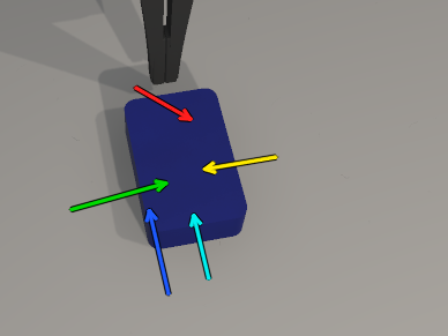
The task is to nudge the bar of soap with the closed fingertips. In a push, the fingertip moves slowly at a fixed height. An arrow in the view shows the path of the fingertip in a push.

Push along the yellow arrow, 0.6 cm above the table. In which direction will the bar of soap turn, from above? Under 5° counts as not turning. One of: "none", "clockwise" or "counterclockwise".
none
